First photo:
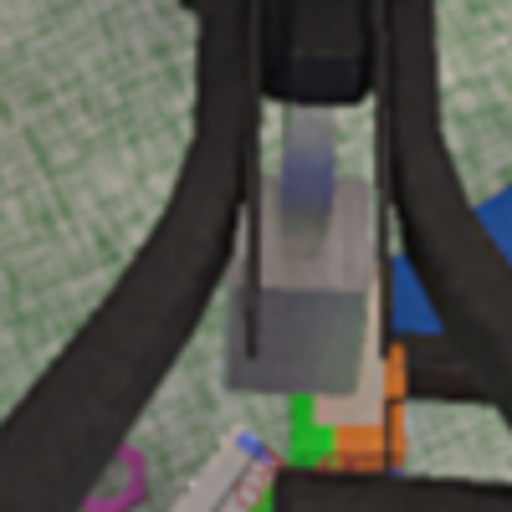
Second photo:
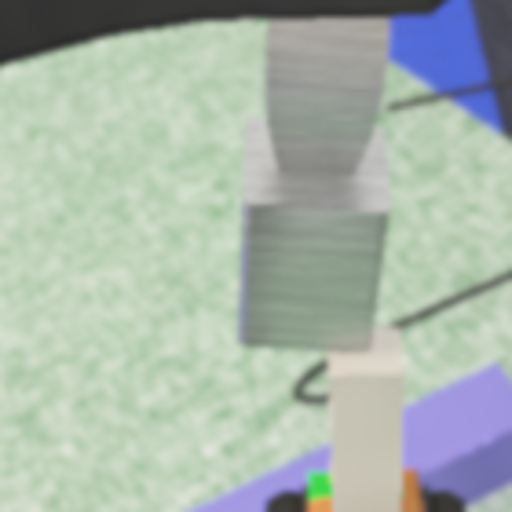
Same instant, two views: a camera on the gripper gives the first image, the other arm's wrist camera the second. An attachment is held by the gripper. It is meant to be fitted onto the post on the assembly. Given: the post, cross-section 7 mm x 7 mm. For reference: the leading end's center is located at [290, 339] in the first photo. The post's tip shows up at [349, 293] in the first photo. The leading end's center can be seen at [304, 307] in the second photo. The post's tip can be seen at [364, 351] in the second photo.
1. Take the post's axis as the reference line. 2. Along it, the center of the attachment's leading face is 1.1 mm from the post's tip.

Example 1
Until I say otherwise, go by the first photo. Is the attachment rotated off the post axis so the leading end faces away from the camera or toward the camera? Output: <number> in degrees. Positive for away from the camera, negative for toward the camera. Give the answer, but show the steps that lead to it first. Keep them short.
Leading end at [290, 339]
30 mm back along its center line: [309, 128]
If it were straight, that would be at [285, 157]
The difference has a component of 30.1 px away from the camera
At about 10.0 px/mm, that's 30.1 / 10.0 = 3.0 mm
Its tail end leans asin(3.0 / 30) = 6° that way, so its leading end points toward the camera
Final answer: -6
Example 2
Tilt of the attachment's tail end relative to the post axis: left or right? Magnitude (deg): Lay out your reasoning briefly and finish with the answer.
Leading end at [290, 339]
30 mm back along its center line: [309, 128]
If it were straight, that would be at [285, 157]
The difference has a component of 24.1 px right
At about 12.25 px/mm, that's 24.1 / 12.25 = 2.0 mm
Its tail end leans asin(2.0 / 30) = 4° that way, so its leading end points left
Final answer: Right, 4°
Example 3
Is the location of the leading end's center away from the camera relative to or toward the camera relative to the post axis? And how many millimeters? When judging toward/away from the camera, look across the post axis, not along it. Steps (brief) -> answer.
The first photo: leading end at [290, 339], post at [349, 293]
The second photo: leading end at [304, 307], post at [364, 351]
Let g be the gap along the axis, d the offset away from the first photo's camera, and s the offset to the right in the first photo
s ≈ -5.6 mm
In the first photo it looks -4.4 mm out along the axis: 0.51 g + 0.86 d + 0.03 s = -4.4
In the second photo it looks 4.2 mm out along the axis: 0.78 g + 0.03 d - 0.63 s = 4.2
Solving: g = 1.1 mm, d = -5.6 mm
Final answer: Toward, 5.6 mm
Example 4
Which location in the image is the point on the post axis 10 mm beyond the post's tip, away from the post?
[350, 237]
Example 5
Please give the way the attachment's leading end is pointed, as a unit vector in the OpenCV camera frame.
[-0.08, 0.67, 0.74]
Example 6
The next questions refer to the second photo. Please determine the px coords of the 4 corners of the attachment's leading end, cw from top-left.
[240, 261], [367, 269], [371, 355], [236, 348]
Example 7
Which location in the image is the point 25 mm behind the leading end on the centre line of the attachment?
[323, 75]
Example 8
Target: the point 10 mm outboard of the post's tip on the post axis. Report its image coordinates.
[364, 263]
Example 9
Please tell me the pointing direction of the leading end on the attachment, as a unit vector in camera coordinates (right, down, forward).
[-0.10, 0.63, 0.77]
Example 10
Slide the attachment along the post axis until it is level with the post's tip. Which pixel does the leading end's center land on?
[304, 316]
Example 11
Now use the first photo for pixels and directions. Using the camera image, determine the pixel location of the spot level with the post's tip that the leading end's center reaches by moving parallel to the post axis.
[290, 345]
